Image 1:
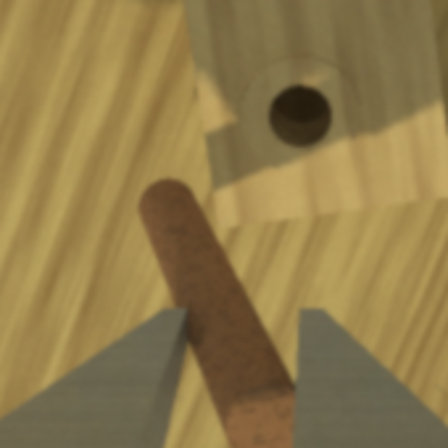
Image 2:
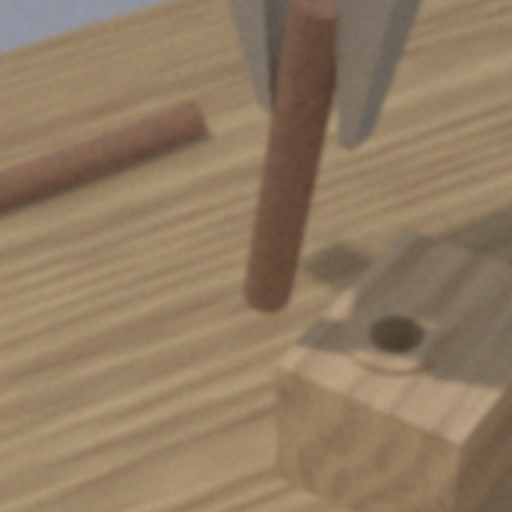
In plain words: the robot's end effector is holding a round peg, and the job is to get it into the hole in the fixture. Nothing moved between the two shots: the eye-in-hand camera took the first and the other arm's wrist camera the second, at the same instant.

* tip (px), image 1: [167, 206]
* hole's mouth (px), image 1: [300, 116]
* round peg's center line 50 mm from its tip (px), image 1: [229, 340]
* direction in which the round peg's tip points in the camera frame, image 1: [-0.26, -0.23, 0.94]
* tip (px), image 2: [266, 293]
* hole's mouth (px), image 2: [396, 334]
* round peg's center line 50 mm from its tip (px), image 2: [303, 101]
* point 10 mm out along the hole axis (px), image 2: [399, 293]
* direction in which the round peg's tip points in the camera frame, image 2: [-0.04, 0.43, 0.90]
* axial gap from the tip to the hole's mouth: 7.4 mm
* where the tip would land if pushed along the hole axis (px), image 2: [267, 323]
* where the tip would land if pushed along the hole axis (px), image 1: [172, 194]
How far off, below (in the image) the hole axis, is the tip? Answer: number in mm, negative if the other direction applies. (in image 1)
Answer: +13.0
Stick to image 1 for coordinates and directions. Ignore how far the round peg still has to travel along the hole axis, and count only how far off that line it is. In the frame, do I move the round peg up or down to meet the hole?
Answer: up
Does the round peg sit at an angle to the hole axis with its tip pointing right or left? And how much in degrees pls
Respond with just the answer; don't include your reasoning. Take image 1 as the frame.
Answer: left, 15°
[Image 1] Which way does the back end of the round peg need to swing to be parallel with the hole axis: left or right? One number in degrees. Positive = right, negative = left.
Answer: -15
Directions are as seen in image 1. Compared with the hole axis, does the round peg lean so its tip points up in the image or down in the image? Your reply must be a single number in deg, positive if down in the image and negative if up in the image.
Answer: -5
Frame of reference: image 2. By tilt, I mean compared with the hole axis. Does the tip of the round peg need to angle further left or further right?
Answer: Further right
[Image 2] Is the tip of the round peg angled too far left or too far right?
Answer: Too far left
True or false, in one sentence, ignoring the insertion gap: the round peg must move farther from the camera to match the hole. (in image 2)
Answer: False, it must not move farther from the camera.
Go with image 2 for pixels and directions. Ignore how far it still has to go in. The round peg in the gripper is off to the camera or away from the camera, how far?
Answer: Away from the camera, 3.3 mm.
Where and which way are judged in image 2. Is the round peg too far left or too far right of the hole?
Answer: left
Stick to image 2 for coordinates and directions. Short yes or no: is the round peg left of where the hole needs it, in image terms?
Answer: Yes
